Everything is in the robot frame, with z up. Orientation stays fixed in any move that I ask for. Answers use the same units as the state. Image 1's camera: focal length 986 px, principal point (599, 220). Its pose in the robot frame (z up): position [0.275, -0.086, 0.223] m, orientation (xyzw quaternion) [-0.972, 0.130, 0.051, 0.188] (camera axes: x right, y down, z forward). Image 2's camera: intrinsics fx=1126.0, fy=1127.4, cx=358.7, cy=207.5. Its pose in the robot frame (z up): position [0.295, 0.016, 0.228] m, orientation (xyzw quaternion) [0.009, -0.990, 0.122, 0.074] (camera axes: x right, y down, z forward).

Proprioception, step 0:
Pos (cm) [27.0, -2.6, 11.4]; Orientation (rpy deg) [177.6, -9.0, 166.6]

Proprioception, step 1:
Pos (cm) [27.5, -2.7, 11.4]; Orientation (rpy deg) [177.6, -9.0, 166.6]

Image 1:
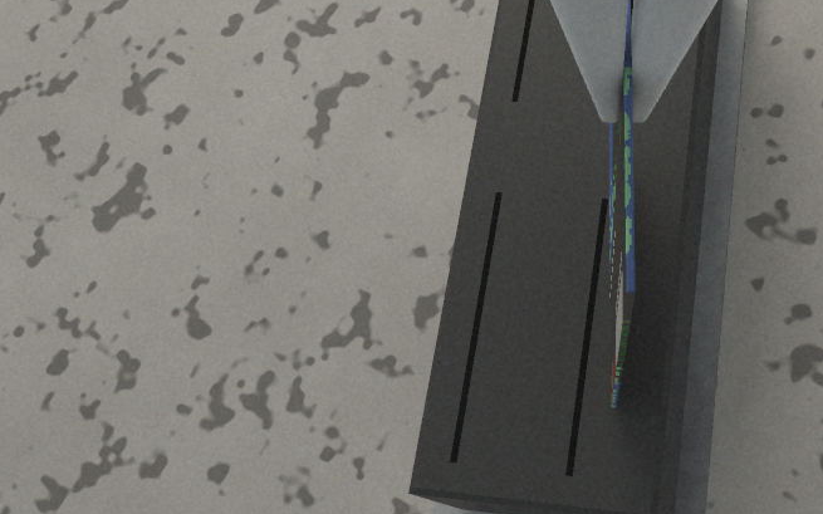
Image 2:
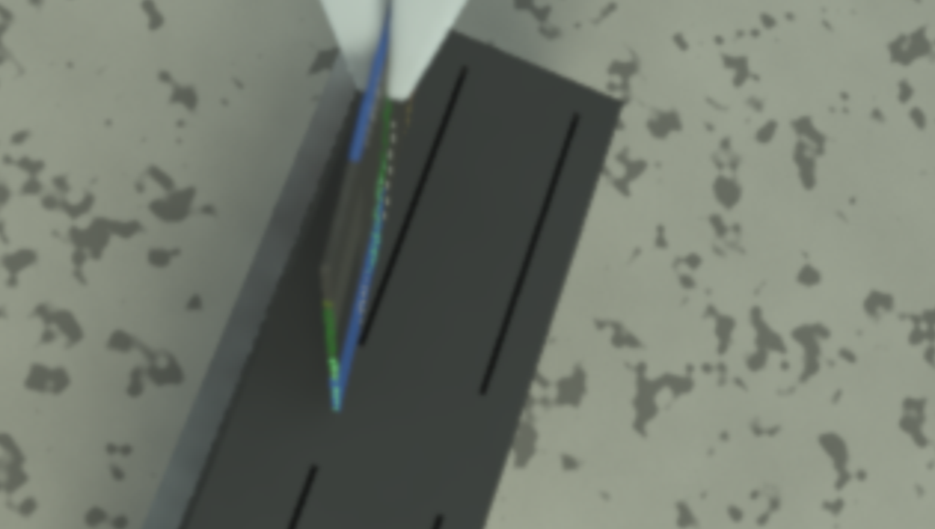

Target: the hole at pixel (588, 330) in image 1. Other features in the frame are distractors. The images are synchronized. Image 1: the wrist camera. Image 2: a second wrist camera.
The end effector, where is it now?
[27.5, -2.7, 11.4]
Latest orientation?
[177.6, -9.0, 166.6]
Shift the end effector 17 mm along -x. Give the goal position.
[25.8, -2.7, 11.4]
